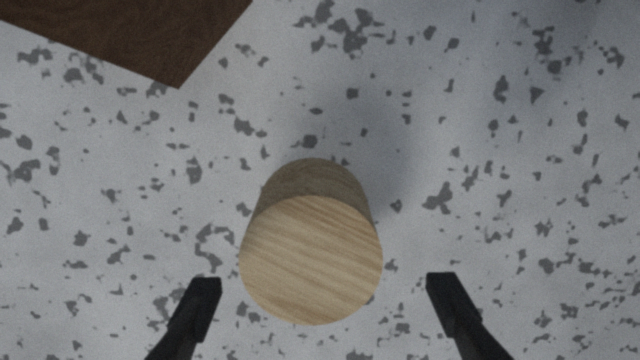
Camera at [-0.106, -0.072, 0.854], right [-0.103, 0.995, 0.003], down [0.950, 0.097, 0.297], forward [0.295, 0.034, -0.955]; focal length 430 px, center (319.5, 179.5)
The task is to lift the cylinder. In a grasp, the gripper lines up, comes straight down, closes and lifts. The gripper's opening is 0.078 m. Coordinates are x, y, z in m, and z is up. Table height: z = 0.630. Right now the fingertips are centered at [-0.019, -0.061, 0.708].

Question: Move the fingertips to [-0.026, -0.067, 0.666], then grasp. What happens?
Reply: It's held firmly, and lifts cleanly.

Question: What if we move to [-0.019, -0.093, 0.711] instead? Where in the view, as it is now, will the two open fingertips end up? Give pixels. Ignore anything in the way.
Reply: [134, 282] and [342, 278]

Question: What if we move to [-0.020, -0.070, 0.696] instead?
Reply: [206, 266] and [397, 262]

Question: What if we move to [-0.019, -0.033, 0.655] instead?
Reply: [300, 234] and [455, 231]

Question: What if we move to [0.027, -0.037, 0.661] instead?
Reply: [285, 319] and [435, 316]
